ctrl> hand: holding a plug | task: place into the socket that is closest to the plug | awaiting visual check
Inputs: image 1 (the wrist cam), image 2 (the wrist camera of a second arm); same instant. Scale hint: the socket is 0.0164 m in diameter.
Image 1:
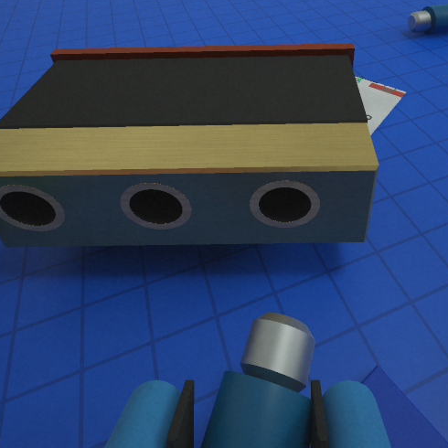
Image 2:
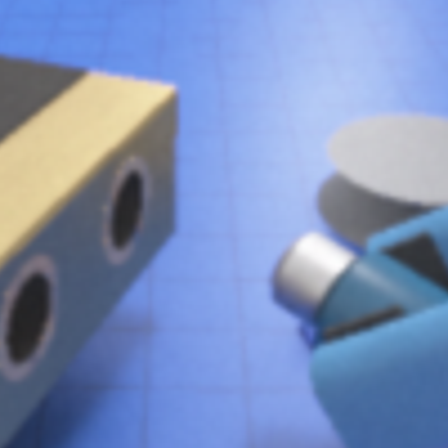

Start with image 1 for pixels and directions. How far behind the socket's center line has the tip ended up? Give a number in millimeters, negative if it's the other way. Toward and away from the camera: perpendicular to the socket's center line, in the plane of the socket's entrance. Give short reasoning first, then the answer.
Image 1: tip at (285, 321), socket at (284, 205)
Image 2: tip at (287, 262), socket at (127, 210)
Let g be the gap along the axis, d the offset away from image 1's camera, and s the offset to the right in image 1
s ≈ -0.1 mm
In image 1 it looks 27.9 mm out along the axis: 0.76 g + 0.64 d = 27.9
In image 2 it looks 3.2 mm across the axis (down is positive): 0.85 d - 0.52 s = 3.2
Solving: g = 33.6 mm, d = 3.7 mm
Answer: 3.7

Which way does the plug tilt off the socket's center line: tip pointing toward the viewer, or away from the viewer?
toward
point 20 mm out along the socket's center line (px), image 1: (285, 263)
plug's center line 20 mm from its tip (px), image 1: (261, 421)
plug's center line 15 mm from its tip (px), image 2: (351, 303)
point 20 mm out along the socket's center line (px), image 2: (222, 231)
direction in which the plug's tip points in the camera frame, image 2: [-0.76, -0.48, 0.43]
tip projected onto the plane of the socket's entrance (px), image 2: (127, 226)
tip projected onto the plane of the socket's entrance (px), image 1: (284, 213)
